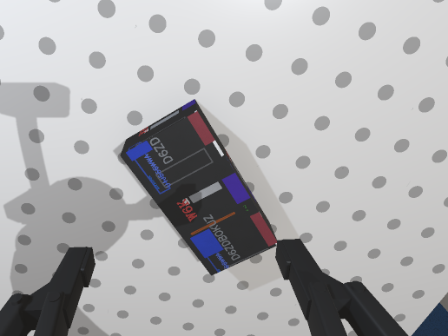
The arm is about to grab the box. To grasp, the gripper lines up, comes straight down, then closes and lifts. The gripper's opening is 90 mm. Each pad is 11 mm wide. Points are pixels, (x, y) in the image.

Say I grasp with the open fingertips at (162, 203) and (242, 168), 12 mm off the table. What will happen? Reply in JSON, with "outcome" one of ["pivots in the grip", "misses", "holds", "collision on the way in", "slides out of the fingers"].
{"outcome": "holds"}
